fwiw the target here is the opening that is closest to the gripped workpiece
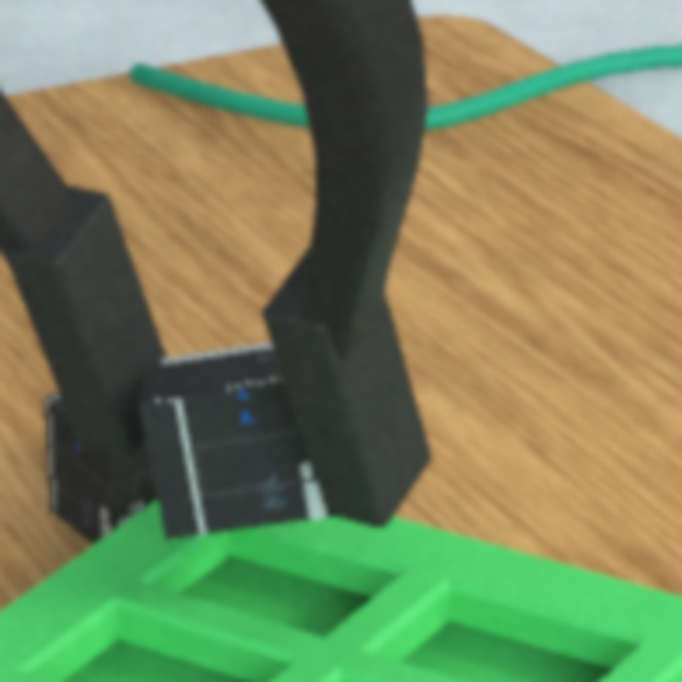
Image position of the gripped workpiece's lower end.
(262, 503)
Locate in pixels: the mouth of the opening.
(274, 573)
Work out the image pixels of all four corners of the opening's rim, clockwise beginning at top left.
(147, 579), (229, 518), (401, 568), (322, 633)
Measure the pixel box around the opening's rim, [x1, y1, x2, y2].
[147, 518, 401, 633]
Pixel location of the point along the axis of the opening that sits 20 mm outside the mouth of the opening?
(271, 448)
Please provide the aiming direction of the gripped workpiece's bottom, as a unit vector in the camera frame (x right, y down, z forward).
[0.21, 0.93, 0.30]
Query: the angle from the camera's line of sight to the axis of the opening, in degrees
60.7°
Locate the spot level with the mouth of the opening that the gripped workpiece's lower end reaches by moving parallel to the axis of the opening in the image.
(263, 561)
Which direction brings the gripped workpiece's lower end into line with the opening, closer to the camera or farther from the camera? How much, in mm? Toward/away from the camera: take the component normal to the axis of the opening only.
Closer, 3.7 mm
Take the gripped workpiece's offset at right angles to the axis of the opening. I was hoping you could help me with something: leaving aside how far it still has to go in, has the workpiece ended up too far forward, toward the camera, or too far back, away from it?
back
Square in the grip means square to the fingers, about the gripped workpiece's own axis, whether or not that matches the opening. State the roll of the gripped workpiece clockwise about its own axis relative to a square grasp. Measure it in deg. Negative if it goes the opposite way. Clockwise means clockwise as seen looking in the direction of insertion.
-31.1
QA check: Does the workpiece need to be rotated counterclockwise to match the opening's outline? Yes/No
No
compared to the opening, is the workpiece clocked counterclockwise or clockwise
counterclockwise
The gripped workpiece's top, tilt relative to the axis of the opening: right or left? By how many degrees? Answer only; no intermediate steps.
Left, 8.5°
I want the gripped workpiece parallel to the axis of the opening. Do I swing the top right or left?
Right
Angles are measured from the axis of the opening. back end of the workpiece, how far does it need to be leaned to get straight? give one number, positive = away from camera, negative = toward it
-7.6°
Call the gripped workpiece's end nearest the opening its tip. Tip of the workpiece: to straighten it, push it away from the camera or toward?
Away
